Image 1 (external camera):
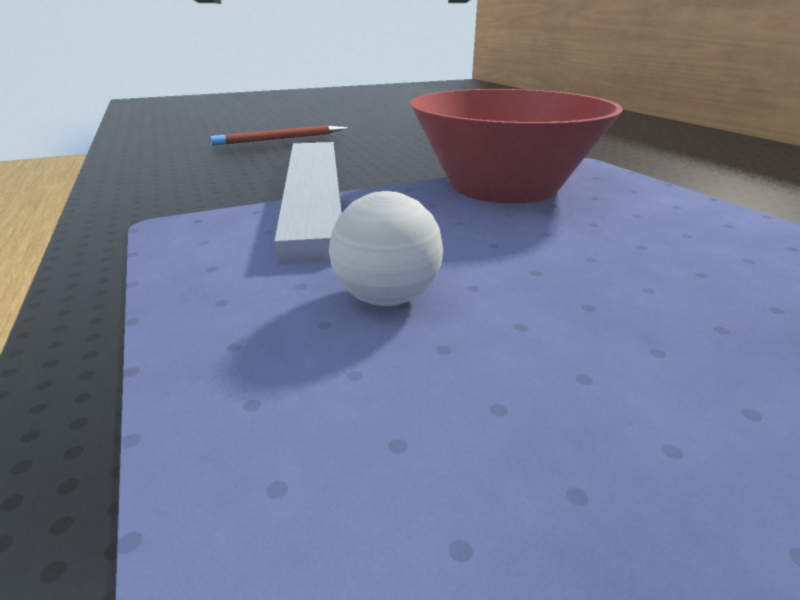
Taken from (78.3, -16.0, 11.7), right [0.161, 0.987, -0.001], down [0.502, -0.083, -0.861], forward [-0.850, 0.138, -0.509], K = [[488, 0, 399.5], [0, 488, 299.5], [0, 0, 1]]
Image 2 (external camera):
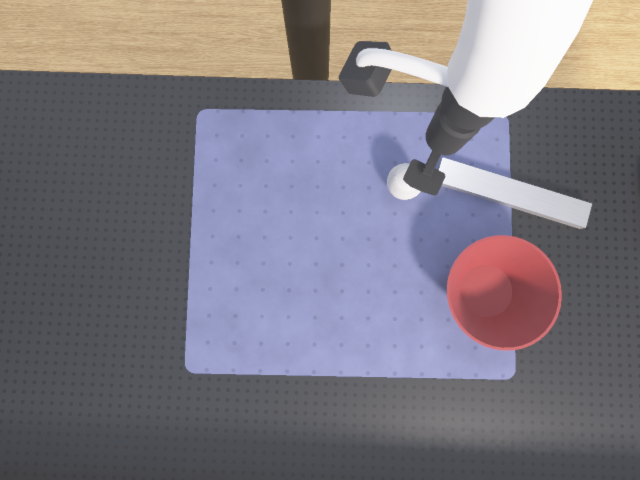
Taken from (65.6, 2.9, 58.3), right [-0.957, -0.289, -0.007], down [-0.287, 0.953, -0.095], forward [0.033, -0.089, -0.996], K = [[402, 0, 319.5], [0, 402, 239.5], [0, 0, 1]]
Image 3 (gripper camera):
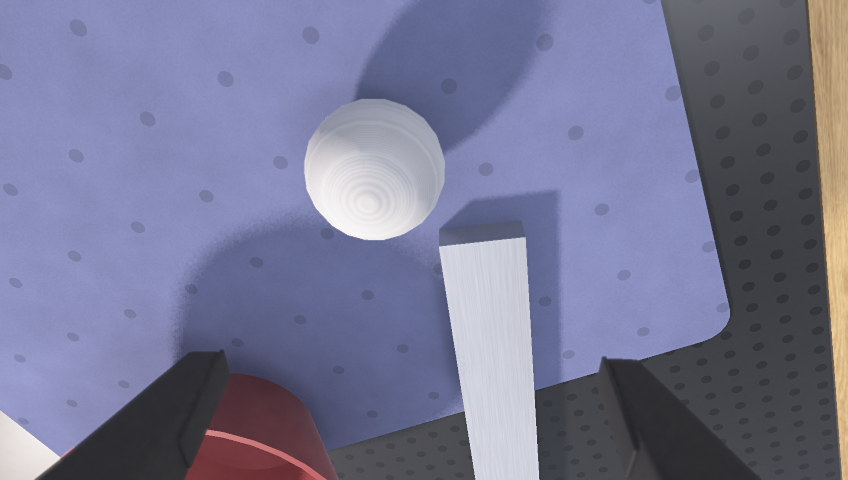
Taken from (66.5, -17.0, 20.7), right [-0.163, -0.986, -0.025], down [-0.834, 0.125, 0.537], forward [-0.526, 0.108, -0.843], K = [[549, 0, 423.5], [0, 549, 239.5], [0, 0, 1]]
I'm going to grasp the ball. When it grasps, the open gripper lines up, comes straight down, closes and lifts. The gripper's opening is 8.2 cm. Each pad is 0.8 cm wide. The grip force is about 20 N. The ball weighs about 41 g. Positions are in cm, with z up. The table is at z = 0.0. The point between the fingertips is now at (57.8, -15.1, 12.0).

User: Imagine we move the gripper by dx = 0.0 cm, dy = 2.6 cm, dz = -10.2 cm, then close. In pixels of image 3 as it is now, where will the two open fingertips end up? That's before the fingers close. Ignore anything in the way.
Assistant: (250, 176) and (463, 178)

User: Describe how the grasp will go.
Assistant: It's held firmly, and lifts cleanly.

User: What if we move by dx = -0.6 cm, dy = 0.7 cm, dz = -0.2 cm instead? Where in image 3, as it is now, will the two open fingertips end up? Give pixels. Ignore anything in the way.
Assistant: (214, 377) and (567, 384)

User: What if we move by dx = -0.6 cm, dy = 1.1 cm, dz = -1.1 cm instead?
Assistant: (207, 352) and (541, 358)

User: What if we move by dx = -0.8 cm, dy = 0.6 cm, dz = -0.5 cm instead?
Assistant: (224, 375) and (568, 382)

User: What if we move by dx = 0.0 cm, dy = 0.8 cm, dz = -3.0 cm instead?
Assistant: (236, 285) and (541, 289)

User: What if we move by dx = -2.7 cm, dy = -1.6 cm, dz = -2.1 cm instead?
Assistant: (342, 372) and (640, 377)

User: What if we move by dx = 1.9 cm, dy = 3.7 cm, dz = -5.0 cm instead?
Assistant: (141, 202) and (425, 205)

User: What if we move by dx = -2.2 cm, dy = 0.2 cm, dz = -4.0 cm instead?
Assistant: (289, 321) and (560, 325)
